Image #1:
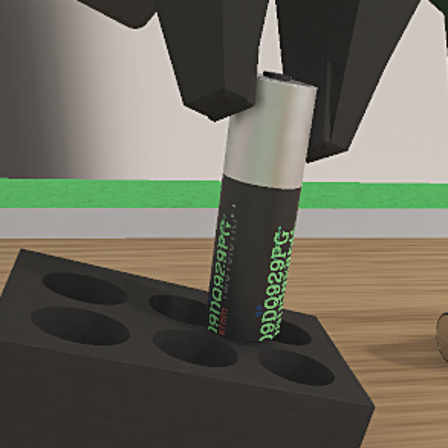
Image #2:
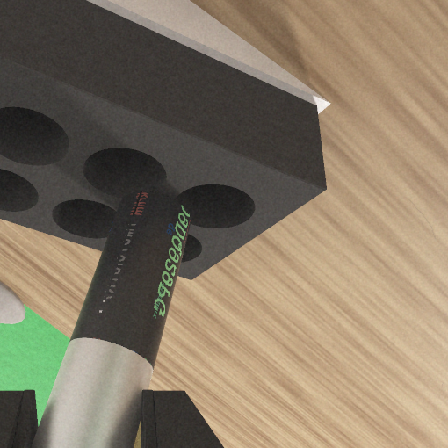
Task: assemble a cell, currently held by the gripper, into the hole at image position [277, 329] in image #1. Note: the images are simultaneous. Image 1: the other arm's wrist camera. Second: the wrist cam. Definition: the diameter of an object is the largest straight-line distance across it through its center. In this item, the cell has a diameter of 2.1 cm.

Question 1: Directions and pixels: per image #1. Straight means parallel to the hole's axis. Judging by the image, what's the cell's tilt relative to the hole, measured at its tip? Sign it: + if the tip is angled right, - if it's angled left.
9°
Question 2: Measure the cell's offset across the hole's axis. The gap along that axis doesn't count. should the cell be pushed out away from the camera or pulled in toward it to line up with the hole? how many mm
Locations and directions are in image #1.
pushed out away from the camera, 13 mm
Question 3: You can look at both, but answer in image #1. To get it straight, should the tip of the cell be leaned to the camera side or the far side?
Lean it 4° to the camera side.
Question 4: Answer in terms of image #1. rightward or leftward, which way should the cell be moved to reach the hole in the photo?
rightward
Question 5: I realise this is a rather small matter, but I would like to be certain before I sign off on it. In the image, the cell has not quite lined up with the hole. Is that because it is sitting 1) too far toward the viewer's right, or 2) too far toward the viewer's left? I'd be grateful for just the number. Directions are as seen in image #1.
2
